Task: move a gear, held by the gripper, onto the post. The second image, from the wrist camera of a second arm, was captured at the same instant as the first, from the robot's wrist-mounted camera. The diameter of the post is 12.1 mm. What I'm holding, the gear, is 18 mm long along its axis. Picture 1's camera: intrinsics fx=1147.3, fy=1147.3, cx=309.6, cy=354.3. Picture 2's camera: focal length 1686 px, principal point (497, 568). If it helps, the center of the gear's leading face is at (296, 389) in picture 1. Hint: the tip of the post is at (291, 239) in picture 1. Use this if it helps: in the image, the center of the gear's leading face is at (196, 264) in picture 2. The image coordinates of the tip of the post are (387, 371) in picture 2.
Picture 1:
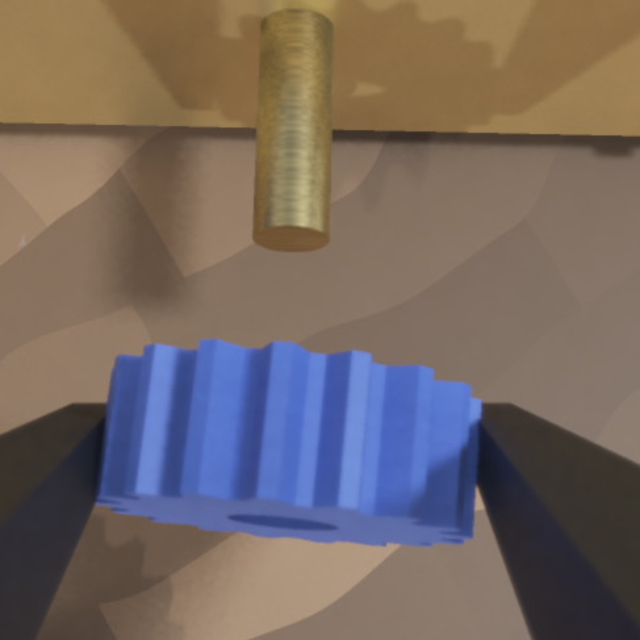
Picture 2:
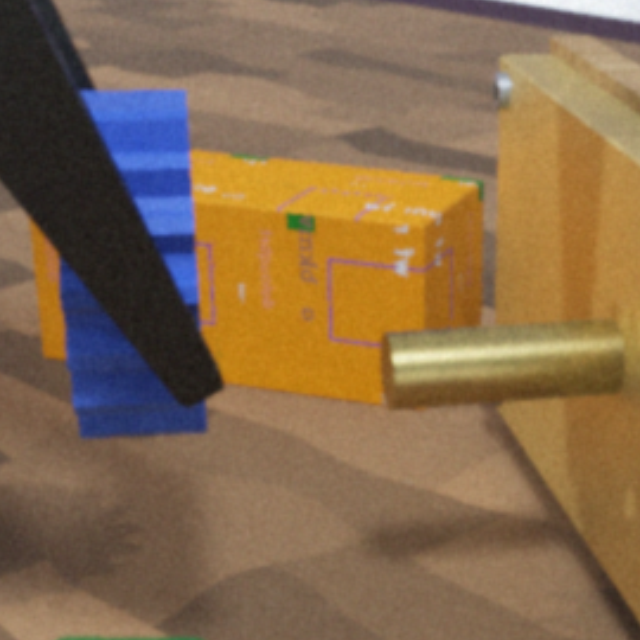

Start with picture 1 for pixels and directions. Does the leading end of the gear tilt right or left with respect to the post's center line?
Right

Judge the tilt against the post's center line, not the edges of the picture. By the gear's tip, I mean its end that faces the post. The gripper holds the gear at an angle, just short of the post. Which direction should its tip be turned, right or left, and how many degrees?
Left, 4 degrees

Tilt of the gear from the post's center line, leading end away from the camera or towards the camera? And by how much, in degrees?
0°

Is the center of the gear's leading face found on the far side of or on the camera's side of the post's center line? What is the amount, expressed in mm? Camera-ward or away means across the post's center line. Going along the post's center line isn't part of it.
Camera's side, 19.1 mm

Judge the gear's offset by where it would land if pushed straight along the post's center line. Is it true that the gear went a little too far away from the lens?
No
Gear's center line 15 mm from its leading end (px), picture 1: (284, 501)
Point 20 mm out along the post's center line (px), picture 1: (287, 364)
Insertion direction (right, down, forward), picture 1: [0.02, -0.97, 0.25]
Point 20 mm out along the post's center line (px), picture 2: (257, 380)
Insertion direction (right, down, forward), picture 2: [0.97, -0.09, 0.23]
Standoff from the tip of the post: 28.2 mm
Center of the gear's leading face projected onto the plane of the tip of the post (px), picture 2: (388, 254)
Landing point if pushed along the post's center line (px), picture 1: (301, 192)

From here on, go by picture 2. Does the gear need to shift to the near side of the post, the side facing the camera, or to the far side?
far

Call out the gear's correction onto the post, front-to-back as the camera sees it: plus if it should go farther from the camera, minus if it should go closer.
+7.9 mm
